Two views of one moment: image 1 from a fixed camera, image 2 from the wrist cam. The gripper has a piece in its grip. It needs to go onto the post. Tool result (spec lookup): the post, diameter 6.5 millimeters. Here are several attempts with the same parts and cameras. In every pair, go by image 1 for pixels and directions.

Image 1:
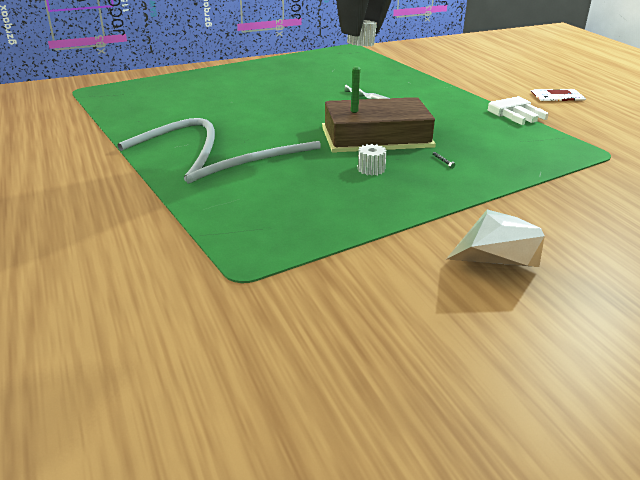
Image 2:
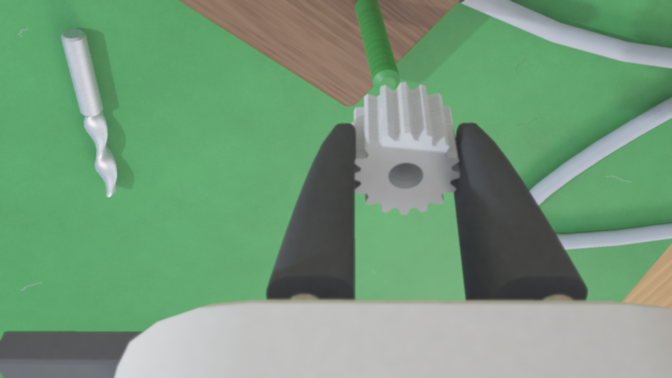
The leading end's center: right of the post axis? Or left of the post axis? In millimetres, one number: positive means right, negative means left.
+2
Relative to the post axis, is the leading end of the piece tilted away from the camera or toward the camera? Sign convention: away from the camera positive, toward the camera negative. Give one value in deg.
-5
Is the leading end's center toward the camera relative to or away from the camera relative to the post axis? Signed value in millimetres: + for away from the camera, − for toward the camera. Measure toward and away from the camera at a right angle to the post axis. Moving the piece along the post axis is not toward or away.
-2
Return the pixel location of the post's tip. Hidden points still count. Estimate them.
x=356, y=66
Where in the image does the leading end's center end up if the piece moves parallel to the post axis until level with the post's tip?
x=359, y=67

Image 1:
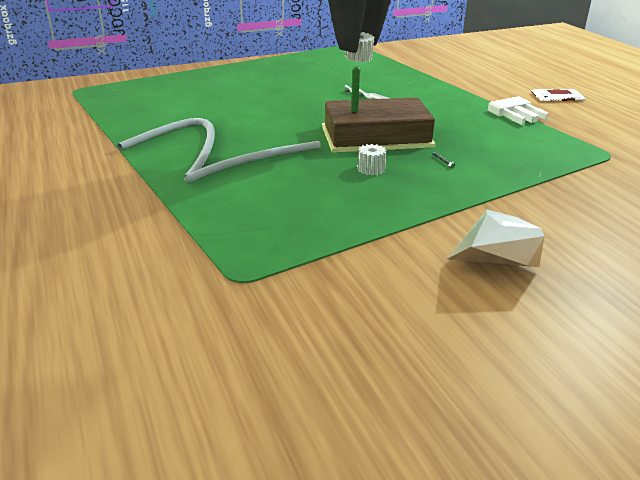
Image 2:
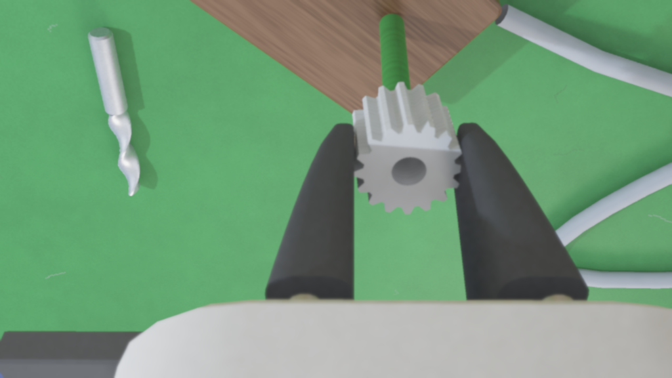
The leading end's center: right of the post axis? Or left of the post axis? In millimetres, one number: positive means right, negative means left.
+1
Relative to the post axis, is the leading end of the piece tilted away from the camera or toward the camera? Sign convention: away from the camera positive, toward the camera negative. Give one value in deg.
+6
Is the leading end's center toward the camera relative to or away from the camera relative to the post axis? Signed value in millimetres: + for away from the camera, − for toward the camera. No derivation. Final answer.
-1
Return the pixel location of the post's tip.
x=356, y=66
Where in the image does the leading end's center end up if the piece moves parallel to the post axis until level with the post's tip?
x=358, y=67

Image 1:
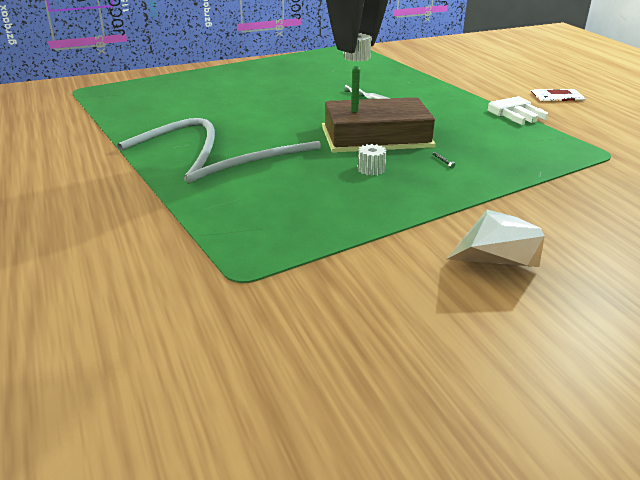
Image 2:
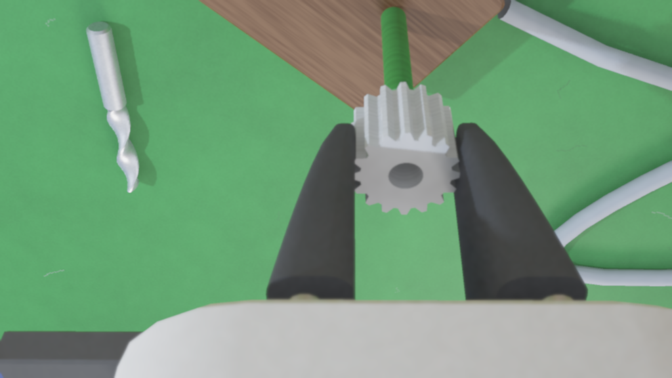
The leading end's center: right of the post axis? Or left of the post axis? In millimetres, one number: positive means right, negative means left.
0
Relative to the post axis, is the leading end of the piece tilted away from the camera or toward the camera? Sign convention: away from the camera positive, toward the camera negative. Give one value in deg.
0
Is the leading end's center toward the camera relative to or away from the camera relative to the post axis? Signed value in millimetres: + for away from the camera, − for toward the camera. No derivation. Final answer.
0
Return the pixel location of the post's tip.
x=356, y=66
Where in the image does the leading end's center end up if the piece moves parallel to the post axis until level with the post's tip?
x=356, y=66

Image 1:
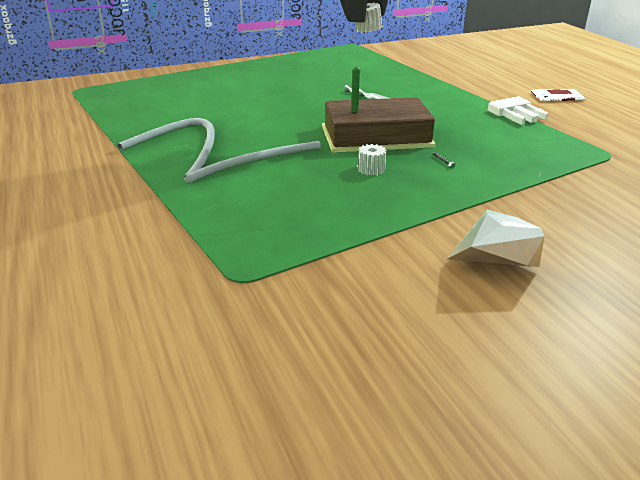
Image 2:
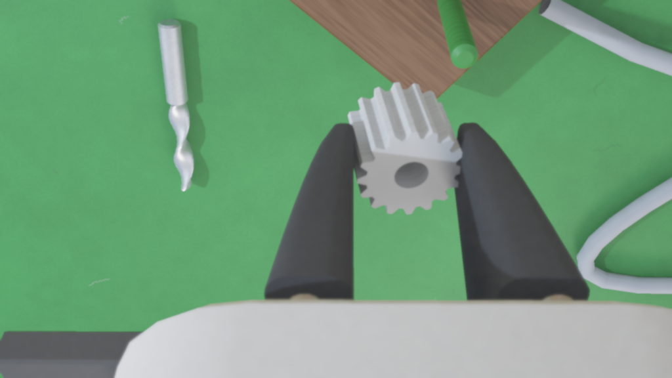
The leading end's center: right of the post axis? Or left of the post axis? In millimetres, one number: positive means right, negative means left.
+9
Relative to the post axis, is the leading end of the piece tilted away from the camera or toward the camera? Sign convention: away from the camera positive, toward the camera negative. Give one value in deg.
+3
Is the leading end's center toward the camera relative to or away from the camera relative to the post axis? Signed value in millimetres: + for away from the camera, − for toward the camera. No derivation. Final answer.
+16
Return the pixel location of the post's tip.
x=356, y=66
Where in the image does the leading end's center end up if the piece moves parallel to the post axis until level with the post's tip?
x=367, y=61
